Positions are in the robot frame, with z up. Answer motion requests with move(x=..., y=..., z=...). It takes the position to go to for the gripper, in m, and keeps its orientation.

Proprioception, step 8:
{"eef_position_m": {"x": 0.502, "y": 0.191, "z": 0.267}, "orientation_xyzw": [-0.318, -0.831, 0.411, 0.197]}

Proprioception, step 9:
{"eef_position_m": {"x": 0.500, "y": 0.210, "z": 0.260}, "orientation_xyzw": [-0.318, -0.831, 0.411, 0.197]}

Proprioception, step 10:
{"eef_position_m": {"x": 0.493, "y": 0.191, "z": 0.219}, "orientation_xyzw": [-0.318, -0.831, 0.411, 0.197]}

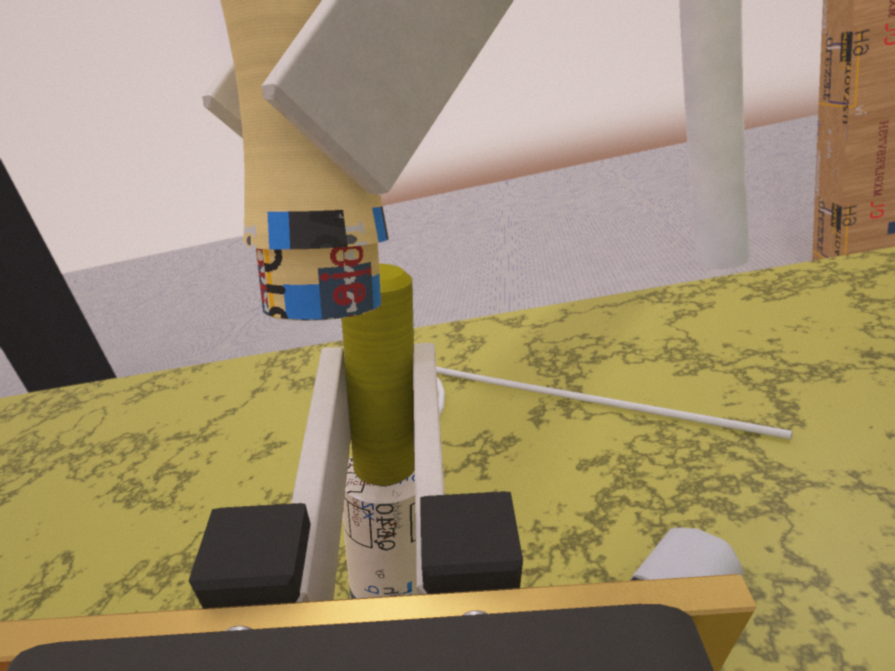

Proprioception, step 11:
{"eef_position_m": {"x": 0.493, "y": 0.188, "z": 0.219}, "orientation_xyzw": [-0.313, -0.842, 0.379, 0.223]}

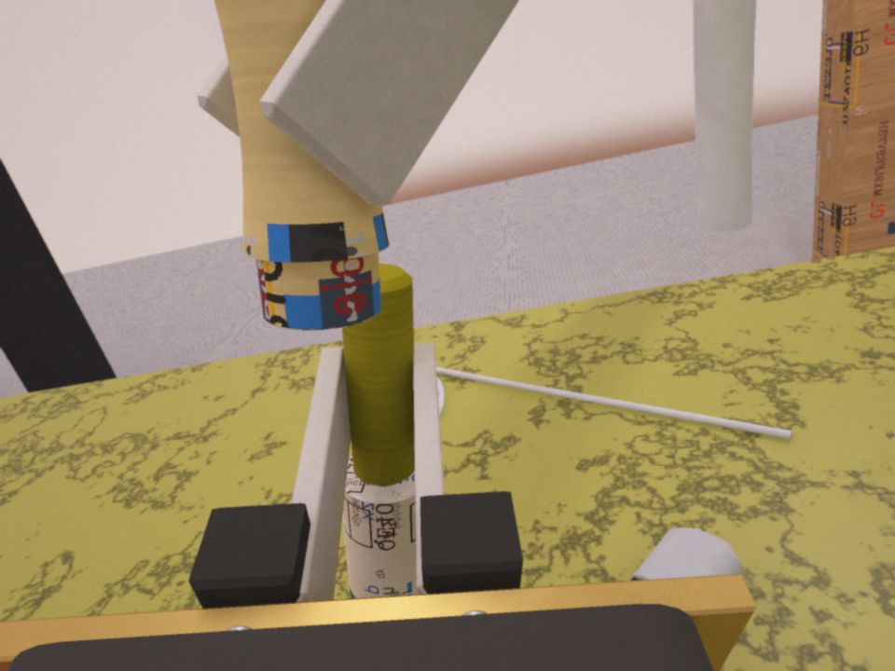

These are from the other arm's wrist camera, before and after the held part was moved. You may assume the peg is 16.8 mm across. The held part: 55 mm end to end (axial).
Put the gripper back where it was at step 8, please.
move(x=0.502, y=0.191, z=0.267)
